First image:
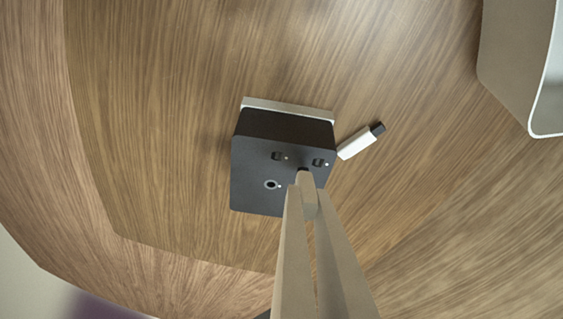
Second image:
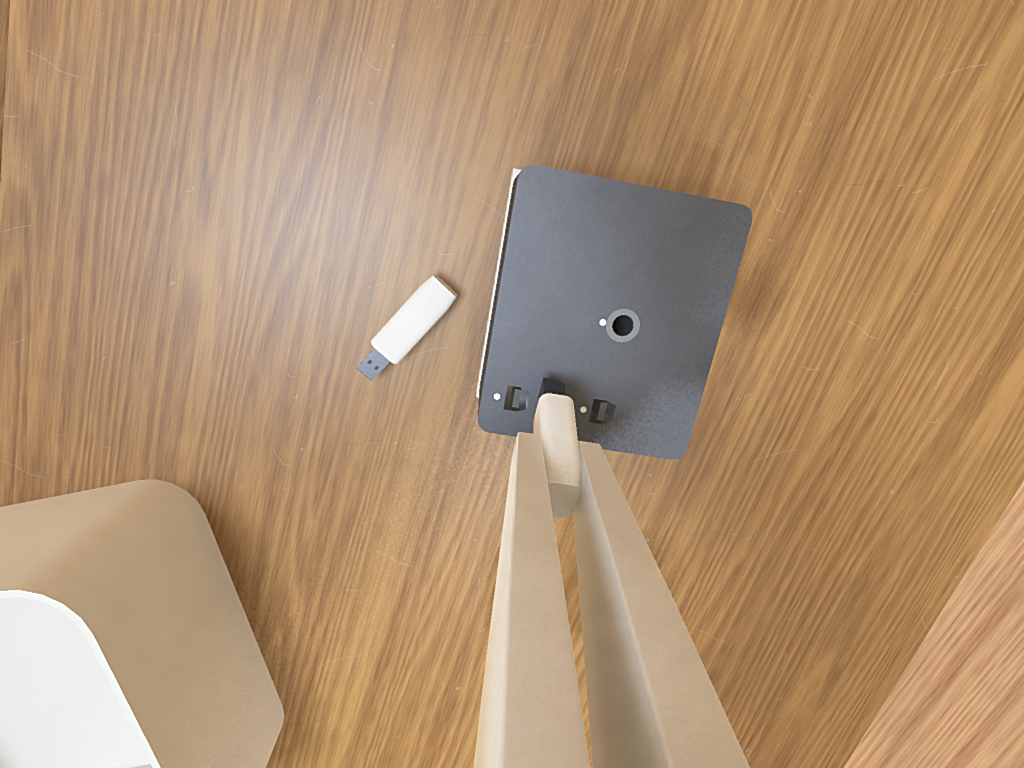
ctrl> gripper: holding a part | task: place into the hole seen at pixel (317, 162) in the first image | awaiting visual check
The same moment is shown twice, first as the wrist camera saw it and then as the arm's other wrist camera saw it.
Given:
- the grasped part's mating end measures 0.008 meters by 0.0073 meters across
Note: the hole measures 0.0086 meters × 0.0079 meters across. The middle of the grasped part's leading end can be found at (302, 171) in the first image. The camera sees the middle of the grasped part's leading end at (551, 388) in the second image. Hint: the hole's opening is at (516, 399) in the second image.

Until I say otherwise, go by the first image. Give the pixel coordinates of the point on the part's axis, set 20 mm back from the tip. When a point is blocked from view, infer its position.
(304, 185)
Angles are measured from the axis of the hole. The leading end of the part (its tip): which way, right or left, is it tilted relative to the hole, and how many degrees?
Left, 5°
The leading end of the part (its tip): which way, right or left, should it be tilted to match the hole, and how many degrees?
Right, 5°
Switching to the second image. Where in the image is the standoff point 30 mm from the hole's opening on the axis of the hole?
(522, 433)
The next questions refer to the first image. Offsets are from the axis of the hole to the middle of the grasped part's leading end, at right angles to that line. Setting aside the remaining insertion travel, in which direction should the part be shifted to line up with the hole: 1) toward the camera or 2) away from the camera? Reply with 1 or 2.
1
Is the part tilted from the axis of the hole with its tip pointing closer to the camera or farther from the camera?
Farther
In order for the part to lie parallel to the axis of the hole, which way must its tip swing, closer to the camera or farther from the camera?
Closer
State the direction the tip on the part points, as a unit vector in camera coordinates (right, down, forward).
[-0.02, -0.42, 0.91]
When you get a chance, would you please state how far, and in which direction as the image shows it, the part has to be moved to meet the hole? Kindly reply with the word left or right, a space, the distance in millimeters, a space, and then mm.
right 11.4 mm
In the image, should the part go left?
No
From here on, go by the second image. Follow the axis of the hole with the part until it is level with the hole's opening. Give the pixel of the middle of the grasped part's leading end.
(550, 384)
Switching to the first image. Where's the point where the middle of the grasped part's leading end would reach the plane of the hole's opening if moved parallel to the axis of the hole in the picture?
(301, 167)
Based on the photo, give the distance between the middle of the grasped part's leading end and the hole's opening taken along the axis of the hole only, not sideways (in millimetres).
4.4
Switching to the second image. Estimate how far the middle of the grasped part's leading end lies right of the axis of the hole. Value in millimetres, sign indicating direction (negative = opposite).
+11.9
